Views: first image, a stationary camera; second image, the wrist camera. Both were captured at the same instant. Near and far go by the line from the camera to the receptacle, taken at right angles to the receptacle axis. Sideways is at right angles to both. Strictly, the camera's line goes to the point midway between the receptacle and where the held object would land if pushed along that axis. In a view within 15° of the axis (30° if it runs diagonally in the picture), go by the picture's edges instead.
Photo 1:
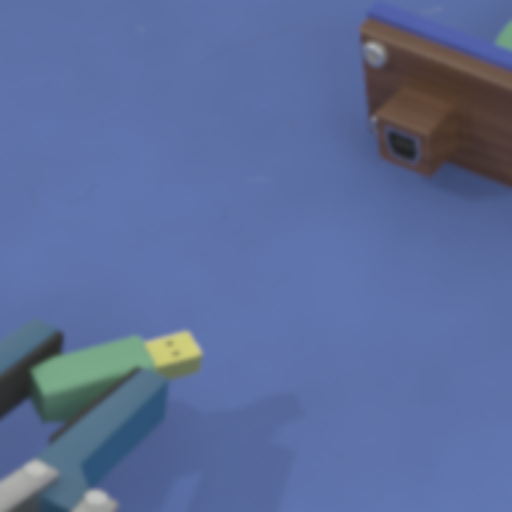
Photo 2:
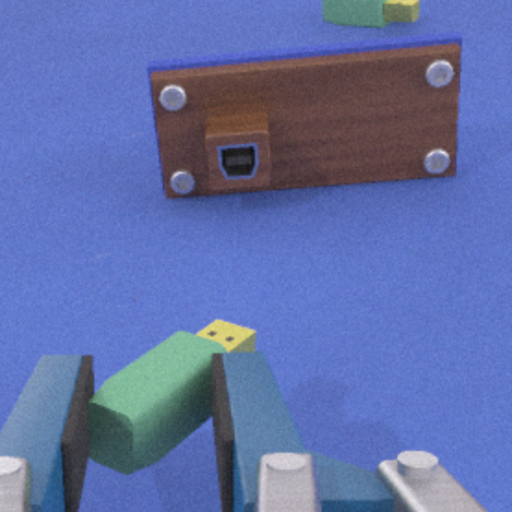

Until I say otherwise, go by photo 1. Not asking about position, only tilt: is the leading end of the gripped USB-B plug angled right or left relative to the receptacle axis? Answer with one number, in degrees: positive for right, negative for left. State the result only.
29
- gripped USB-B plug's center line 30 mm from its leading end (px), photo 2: x=140, y=414
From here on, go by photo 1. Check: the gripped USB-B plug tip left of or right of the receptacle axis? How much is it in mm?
left, 1.4 mm
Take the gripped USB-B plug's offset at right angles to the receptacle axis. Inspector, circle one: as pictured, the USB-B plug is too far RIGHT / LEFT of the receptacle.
Left
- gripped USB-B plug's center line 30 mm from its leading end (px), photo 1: x=72, y=387
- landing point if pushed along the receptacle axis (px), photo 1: x=402, y=138
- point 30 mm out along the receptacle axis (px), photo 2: x=238, y=213
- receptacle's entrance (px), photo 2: x=238, y=161
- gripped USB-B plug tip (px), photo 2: x=236, y=342
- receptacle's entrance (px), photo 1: x=402, y=146
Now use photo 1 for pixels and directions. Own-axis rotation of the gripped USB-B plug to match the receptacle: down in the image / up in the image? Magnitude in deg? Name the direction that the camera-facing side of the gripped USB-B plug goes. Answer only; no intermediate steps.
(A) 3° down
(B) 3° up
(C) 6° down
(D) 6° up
D
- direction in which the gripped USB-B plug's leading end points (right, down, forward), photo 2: [0.55, -0.37, 0.75]
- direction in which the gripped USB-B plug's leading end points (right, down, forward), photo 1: [0.85, -0.27, 0.46]
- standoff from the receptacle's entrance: 87.3 mm
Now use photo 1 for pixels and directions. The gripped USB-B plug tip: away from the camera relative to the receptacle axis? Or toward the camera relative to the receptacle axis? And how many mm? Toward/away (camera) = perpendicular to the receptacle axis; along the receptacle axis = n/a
toward, 2.2 mm
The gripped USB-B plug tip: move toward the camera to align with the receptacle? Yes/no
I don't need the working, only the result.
no
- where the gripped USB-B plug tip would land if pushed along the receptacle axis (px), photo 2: x=238, y=152
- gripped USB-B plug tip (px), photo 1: x=195, y=353
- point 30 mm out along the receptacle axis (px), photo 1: x=335, y=215
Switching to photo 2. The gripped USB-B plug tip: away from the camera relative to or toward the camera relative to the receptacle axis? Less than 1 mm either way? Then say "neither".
toward
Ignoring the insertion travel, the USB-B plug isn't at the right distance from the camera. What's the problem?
It's too close to the camera.
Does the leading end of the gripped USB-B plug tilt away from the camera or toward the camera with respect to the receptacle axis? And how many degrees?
away, 8°
